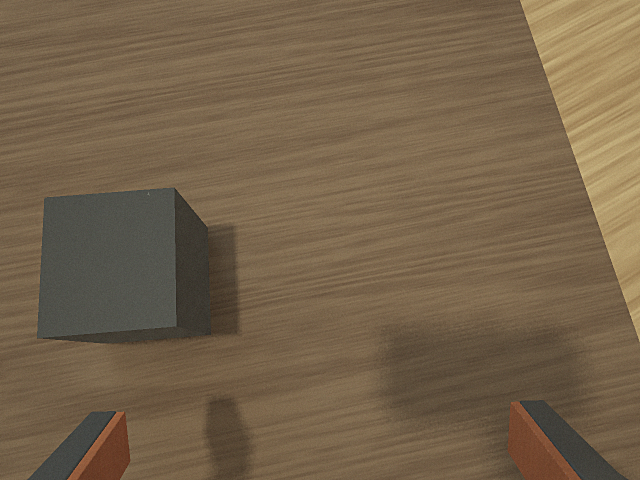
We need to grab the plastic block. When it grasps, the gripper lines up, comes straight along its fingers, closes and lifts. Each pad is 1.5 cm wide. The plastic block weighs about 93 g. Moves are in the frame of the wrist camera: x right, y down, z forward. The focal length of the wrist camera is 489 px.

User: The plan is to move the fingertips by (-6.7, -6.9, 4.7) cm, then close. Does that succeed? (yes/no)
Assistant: yes

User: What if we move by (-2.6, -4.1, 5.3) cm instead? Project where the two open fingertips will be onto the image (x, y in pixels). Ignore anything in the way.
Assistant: (115, 270) and (385, 264)

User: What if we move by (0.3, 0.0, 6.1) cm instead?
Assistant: (198, 373) and (457, 367)
